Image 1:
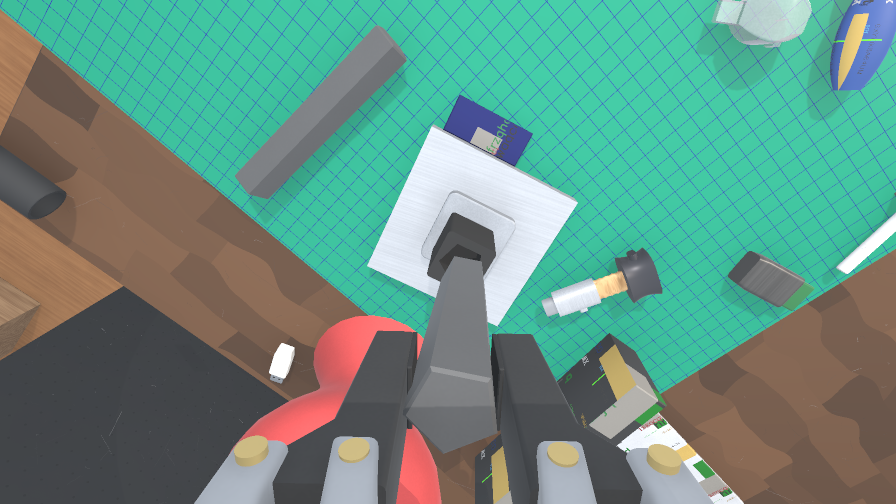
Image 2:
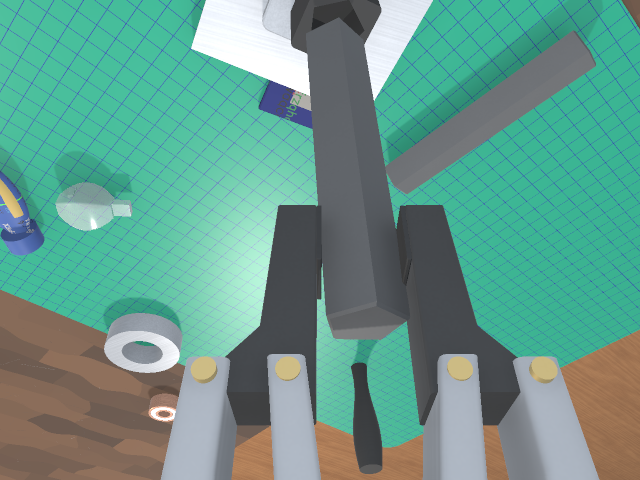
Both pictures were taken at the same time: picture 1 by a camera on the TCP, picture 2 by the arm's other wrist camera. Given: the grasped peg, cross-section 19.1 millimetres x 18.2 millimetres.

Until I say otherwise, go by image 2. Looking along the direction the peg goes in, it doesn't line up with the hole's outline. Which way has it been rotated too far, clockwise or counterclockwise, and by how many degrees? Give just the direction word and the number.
counterclockwise 16
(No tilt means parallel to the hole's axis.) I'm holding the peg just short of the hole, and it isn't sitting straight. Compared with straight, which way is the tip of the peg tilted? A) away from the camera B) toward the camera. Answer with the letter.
B
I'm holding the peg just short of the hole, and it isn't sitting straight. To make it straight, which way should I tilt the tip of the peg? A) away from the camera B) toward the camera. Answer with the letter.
A
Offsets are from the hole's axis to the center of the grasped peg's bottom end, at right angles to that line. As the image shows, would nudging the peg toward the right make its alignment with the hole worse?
No
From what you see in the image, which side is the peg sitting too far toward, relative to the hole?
The left
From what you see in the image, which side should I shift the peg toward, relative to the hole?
The right
